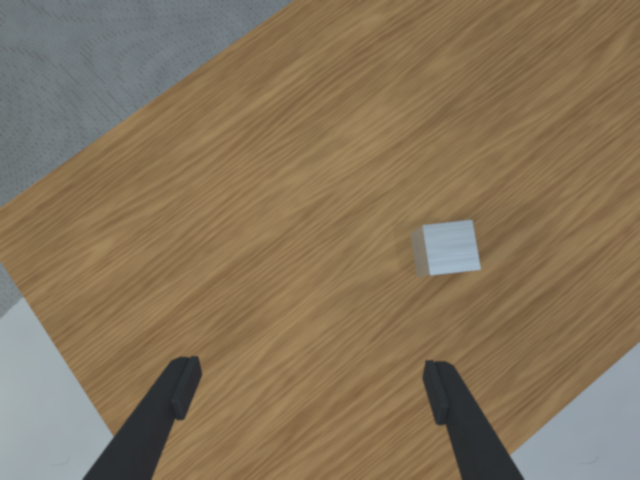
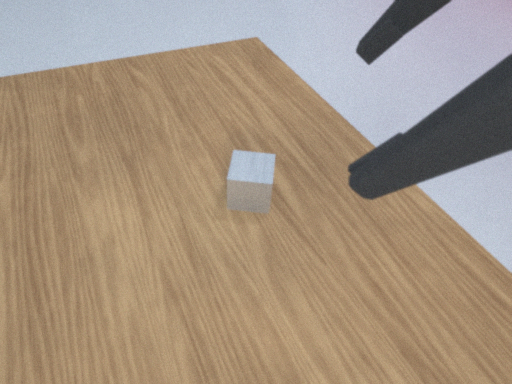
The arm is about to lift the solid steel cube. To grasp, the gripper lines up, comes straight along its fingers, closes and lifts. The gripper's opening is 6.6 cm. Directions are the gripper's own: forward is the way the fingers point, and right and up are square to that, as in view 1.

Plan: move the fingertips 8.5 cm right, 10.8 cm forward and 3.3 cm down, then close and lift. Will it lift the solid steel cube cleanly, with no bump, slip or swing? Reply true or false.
false

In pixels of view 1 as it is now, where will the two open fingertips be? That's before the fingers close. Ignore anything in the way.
[403, 270] and [511, 271]

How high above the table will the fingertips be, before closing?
3.8 cm

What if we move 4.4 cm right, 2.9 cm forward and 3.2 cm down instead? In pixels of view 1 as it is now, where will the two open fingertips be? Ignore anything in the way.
[341, 368] and [502, 371]

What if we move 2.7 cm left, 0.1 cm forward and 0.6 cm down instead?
[118, 374] and [330, 377]

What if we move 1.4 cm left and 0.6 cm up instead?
[150, 348] and [377, 351]

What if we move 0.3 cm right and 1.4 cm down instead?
[217, 398] and [426, 401]
